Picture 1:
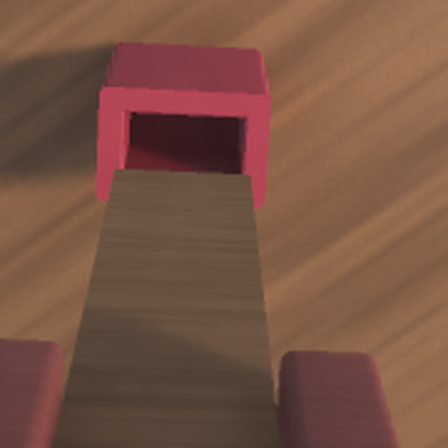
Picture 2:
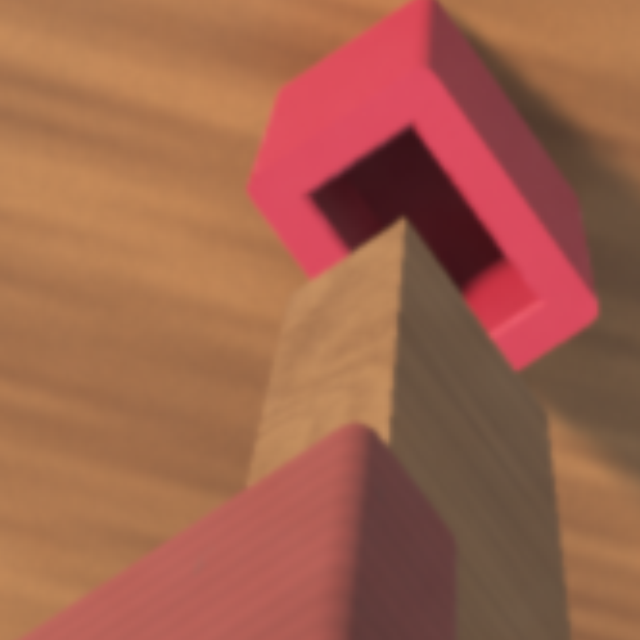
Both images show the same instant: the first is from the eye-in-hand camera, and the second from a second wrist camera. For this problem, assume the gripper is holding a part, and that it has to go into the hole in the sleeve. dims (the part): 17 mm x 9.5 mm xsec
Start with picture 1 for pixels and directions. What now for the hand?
It's lined up and straight, so push it straight in.
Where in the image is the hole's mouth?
(183,148)
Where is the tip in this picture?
(181,205)
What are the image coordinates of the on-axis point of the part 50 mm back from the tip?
(170,405)
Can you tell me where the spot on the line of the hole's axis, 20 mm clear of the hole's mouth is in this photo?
(180,194)
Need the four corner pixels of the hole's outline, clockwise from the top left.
(124,112), (244,118), (240,183), (121,178)
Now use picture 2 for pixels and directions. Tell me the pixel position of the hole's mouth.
(424,249)
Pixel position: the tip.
(419,352)
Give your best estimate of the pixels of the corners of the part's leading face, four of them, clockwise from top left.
(303,295), (402,228), (533,408), (435,473)
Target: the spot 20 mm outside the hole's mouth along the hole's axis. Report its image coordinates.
(420,335)
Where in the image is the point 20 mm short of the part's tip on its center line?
(414,467)
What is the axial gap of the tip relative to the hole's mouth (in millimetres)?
24 mm
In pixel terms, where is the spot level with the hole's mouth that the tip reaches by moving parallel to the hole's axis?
(424,247)
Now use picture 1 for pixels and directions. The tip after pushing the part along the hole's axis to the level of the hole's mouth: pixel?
(184,149)
